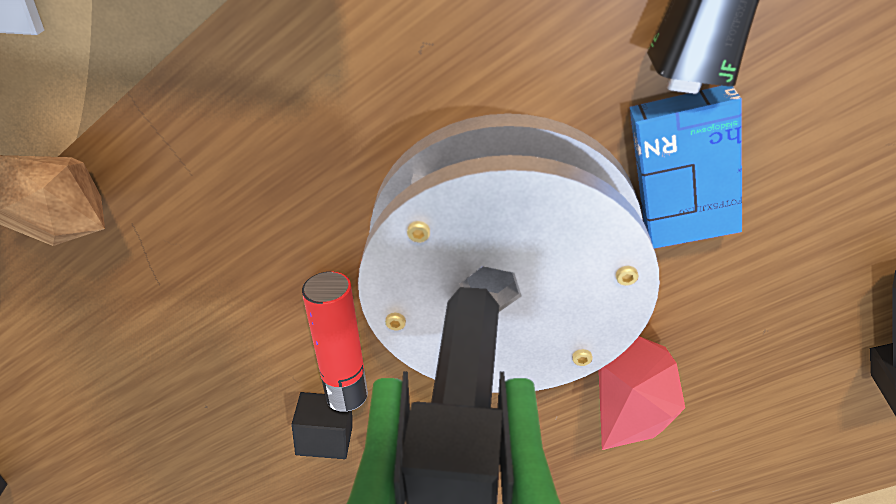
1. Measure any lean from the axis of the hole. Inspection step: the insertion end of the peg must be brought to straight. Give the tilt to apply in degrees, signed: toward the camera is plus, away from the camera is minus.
-5°
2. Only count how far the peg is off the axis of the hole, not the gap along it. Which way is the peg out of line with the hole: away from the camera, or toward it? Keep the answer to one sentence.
It is out of line away from the camera.
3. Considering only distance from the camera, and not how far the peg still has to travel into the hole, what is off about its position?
It is too far from the camera
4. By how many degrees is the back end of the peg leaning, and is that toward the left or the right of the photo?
5°, toward the left.
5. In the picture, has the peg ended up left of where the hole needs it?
Yes
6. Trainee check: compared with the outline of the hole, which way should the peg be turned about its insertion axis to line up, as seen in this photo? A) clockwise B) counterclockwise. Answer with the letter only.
A
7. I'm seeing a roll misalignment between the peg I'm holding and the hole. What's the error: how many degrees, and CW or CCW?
15° CCW
